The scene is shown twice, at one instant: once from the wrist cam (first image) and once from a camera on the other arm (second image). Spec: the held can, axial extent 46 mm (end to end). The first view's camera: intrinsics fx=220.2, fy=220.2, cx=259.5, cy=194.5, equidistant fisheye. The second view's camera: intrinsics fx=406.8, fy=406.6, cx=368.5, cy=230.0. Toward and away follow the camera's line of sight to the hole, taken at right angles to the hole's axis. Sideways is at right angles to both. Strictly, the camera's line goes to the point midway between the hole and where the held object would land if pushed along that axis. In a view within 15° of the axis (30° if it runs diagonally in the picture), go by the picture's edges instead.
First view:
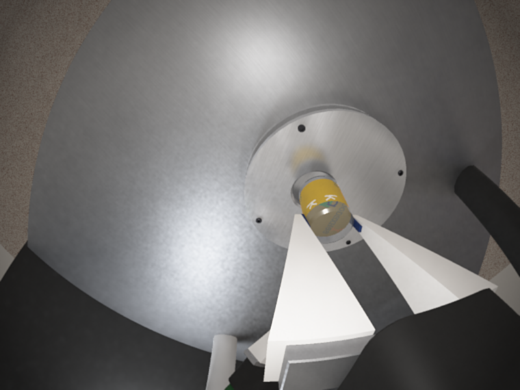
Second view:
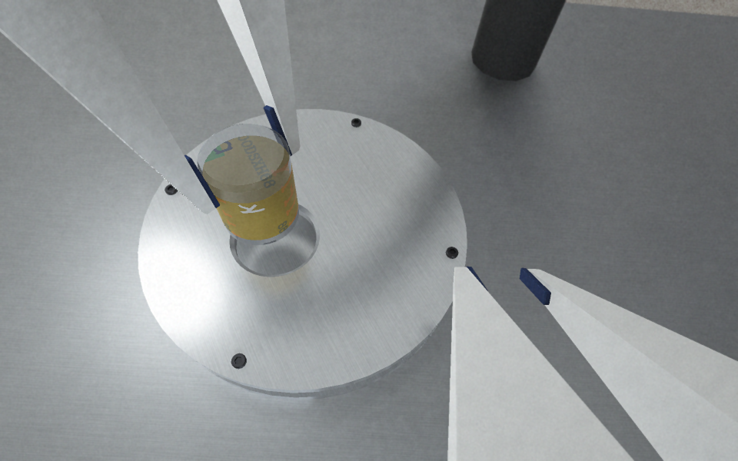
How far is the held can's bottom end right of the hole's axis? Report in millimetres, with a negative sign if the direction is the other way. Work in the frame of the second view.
-3
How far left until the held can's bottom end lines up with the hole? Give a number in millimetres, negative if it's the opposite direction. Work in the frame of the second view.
-3
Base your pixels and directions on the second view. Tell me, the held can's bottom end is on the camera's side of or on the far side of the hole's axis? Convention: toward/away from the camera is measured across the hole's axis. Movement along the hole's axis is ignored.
far side
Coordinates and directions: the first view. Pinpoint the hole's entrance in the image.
(314, 191)
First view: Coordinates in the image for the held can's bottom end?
(318, 192)
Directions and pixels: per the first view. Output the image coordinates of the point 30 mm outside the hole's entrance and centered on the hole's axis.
(321, 212)
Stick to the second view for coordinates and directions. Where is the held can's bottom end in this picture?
(262, 215)
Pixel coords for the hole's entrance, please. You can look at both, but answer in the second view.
(275, 236)
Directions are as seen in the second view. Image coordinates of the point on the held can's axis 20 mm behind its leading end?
(254, 191)
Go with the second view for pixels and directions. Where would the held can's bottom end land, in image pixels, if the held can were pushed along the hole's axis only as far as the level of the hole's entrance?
(266, 227)
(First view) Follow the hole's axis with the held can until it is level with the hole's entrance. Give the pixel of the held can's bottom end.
(316, 185)
